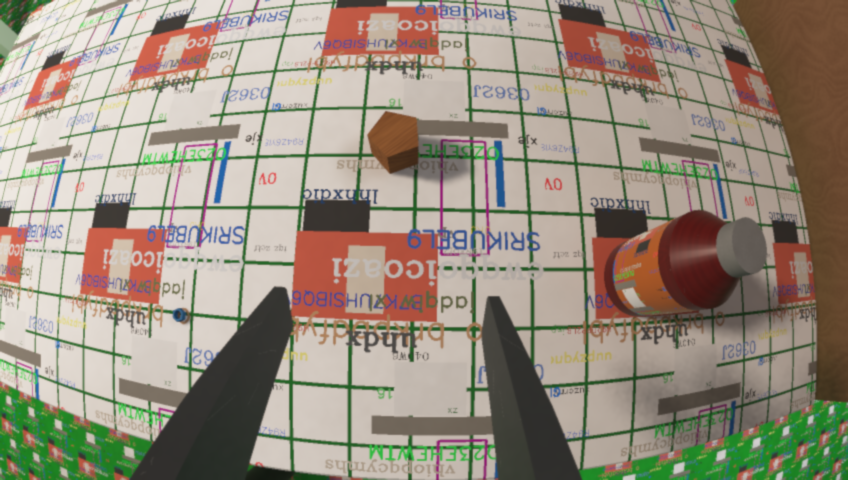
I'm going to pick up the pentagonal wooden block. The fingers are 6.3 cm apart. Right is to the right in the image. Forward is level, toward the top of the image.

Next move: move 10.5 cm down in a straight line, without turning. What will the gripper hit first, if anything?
Nothing
